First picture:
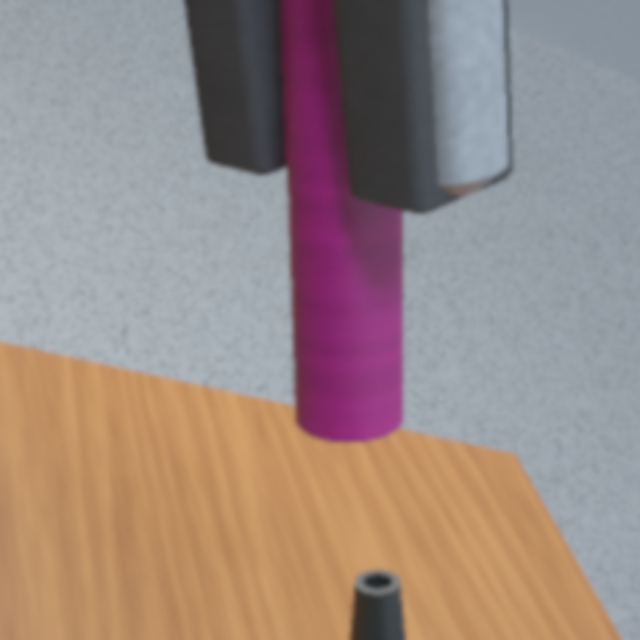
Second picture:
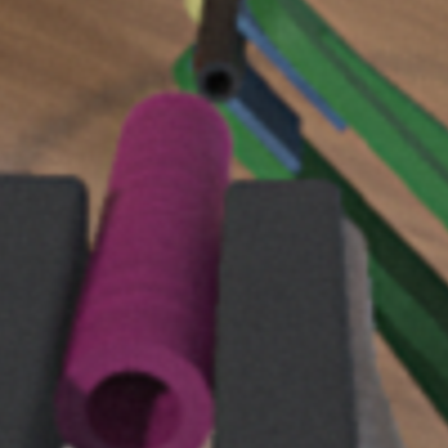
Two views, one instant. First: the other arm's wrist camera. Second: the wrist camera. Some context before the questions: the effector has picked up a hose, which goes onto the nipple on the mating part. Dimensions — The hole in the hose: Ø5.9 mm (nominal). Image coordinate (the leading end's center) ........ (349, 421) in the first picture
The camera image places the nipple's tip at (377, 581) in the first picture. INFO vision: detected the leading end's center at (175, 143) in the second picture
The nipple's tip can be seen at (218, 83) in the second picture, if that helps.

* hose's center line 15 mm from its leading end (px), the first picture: (346, 261)
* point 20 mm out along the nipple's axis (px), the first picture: (376, 382)
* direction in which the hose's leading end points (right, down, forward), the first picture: [0.01, 0.93, 0.37]
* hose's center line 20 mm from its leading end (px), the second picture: (160, 239)
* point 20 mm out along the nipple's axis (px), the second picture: (211, 161)
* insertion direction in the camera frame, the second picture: [0.00, -0.33, 0.94]
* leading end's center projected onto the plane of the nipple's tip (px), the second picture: (184, 85)
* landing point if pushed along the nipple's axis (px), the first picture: (351, 570)

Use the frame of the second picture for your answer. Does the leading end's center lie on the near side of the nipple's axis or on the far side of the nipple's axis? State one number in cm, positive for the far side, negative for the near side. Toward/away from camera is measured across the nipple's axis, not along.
+0.1

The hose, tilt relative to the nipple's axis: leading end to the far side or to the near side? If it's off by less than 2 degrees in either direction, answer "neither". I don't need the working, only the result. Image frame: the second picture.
neither

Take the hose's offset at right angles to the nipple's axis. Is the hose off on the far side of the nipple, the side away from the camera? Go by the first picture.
Yes

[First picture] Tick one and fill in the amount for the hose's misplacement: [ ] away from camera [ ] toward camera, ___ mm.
Away from camera, 2 mm

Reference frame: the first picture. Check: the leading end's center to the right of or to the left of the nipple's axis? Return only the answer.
left

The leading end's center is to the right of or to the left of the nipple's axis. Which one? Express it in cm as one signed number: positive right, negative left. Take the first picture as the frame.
-0.2
